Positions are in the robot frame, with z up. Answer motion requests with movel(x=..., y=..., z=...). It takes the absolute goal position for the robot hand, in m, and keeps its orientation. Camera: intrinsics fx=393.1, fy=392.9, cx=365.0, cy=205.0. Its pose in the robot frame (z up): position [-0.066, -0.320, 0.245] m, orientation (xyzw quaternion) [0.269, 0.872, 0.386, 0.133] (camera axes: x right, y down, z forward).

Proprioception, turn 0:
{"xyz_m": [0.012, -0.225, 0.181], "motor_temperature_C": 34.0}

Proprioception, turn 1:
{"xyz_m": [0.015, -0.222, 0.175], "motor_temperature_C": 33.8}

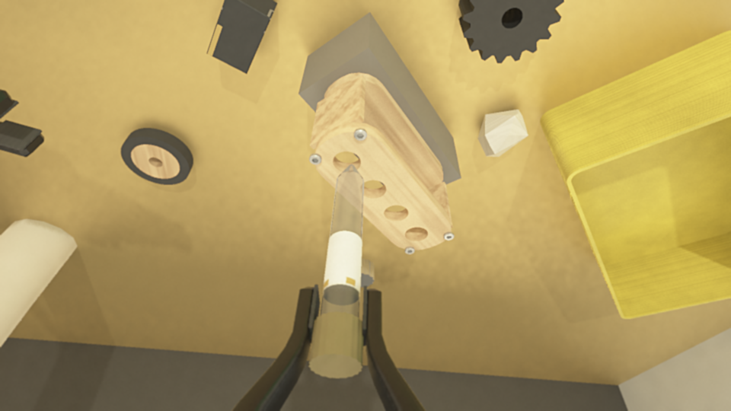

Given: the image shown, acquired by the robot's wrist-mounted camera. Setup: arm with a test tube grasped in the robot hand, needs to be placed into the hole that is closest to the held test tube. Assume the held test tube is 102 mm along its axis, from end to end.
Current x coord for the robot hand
0.015 m

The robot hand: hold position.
movel(x=0.015, y=-0.222, z=0.175)

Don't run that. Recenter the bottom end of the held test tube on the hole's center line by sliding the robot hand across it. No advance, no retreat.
movel(x=0.016, y=-0.224, z=0.175)

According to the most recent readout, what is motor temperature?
33.8 C
